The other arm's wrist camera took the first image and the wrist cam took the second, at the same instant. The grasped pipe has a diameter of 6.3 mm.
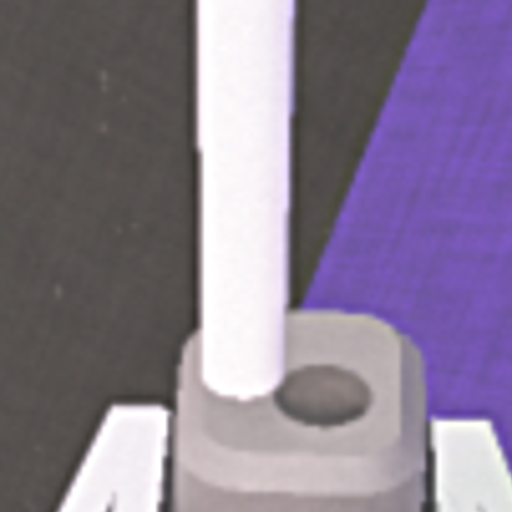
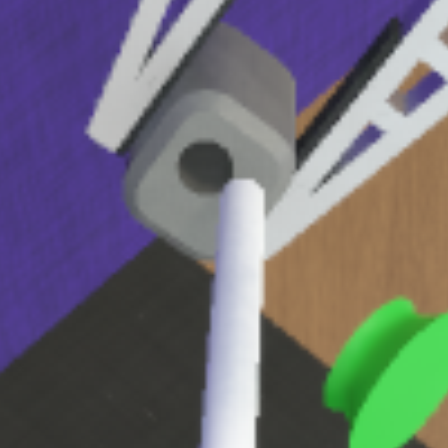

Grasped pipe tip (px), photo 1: (243, 371)
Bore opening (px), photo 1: (322, 395)
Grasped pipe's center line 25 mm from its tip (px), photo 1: (246, 90)
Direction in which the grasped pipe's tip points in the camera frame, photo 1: [-0.05, 0.73, 0.68]
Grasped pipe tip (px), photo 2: (242, 199)
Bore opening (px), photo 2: (205, 168)
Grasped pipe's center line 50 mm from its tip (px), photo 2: (232, 379)
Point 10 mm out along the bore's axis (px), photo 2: (202, 199)
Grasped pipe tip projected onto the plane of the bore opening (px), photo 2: (243, 193)
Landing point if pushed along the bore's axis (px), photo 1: (242, 394)
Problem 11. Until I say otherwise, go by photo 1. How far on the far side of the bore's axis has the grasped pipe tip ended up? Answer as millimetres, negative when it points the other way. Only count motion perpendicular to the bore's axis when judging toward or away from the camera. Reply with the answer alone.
-0.2
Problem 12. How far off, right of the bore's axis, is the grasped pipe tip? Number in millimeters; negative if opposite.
-6.3
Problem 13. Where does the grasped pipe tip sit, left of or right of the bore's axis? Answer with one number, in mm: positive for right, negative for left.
-6.3
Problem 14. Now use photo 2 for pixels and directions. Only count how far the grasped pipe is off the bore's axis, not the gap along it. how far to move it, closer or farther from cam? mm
closer, 3.0 mm
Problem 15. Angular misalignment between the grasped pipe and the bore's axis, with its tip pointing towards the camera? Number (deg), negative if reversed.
0
